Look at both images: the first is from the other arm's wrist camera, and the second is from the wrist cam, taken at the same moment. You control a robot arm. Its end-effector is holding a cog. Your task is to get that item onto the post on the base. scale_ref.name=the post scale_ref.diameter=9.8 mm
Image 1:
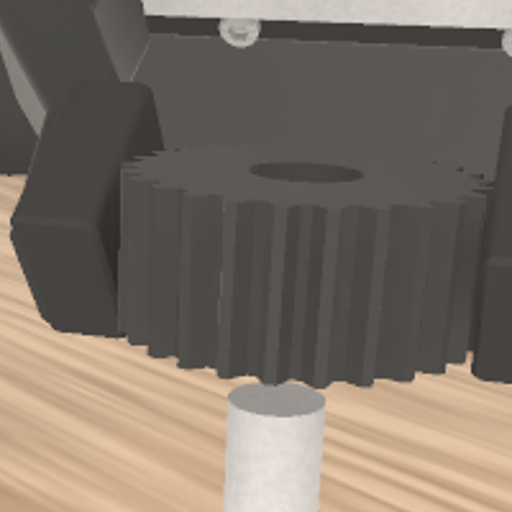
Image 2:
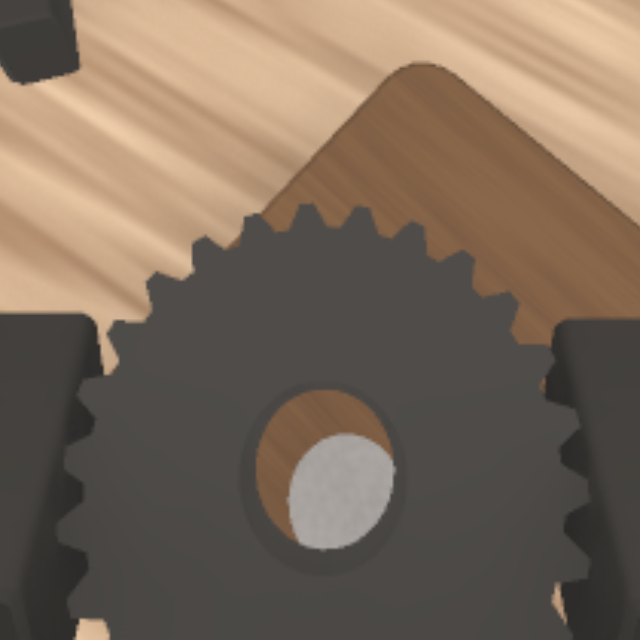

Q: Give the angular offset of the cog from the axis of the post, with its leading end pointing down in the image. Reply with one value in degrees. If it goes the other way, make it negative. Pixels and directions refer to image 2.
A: -1
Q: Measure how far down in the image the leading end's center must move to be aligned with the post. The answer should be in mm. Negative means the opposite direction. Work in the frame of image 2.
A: 3
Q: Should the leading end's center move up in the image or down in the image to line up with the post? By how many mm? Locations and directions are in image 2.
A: down, 3 mm
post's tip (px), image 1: (276, 398)
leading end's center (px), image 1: (294, 327)
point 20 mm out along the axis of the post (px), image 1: (287, 199)
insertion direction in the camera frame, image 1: [-0.02, 0.92, 0.38]
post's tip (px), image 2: (347, 501)
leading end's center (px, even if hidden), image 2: (324, 466)
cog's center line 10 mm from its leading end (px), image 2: (323, 471)
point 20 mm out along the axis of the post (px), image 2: (354, 516)
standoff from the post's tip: 8 mm
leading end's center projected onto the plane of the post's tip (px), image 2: (324, 464)
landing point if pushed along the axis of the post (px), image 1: (289, 409)
